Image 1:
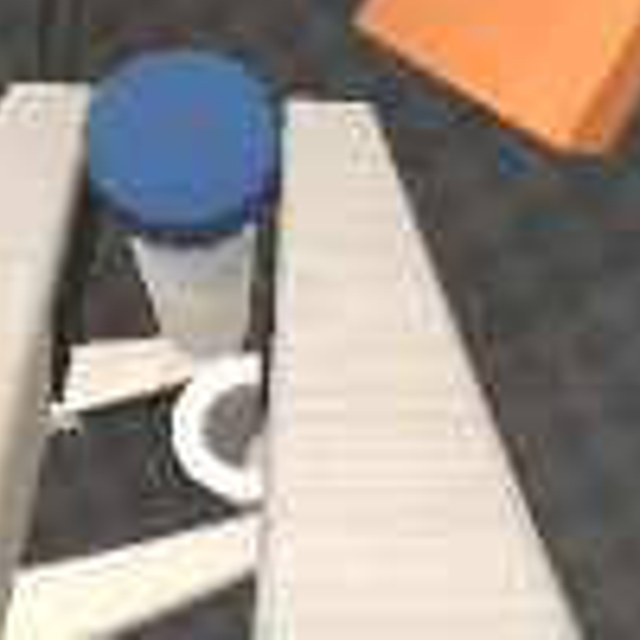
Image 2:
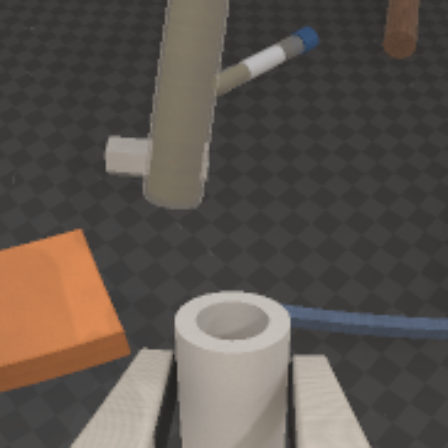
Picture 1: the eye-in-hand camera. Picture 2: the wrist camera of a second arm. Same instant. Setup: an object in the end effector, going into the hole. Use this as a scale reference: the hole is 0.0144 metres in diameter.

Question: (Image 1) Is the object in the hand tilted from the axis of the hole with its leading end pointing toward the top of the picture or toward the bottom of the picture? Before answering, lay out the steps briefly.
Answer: Leading end at (205, 323)
50 mm back along its center line: (196, 262)
If it were straight, that would be at (129, 225)
The difference has a component of 37.2 px toward the bottom of the picture
At about 8.67 px/mm, that's 37.2 / 8.67 = 4.3 mm
Its tail end leans asin(4.3 / 50) = 5° that way, so its leading end points toward the top of the picture
Final answer: Up

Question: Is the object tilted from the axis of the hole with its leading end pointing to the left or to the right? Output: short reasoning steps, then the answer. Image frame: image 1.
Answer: Leading end at (205, 323)
50 mm back along its center line: (196, 262)
If it were straight, that would be at (129, 225)
The difference has a component of 66.7 px to the right
At about 9.77 px/mm, that's 66.7 / 9.77 = 6.8 mm
Its tail end leans asin(6.8 / 50) = 8° that way, so its leading end points to the left
Final answer: Left

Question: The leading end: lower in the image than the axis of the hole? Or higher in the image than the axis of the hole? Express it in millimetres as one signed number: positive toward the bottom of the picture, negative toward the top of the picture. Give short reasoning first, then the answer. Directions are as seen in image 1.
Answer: Leading end at (205, 323), hole at (252, 426)
Gap along the axis ≈ 26.0 mm
Pushed straight in, it lands at (233, 358)
Its miss has a component of 68.6 px toward the top of the picture
Scale that way ≈ 6.18 px/mm
Offset = 68.6 / 6.18 = 11.1 mm
Final answer: -11.1
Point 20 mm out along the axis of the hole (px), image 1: (232, 405)
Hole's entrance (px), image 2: (232, 320)
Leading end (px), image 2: (171, 200)
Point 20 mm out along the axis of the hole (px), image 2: (232, 233)
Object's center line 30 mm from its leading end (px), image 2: (192, 42)
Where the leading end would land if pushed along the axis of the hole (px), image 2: (175, 315)

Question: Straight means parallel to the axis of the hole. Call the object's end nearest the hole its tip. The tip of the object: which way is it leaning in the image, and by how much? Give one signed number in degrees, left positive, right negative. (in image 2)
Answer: 8°
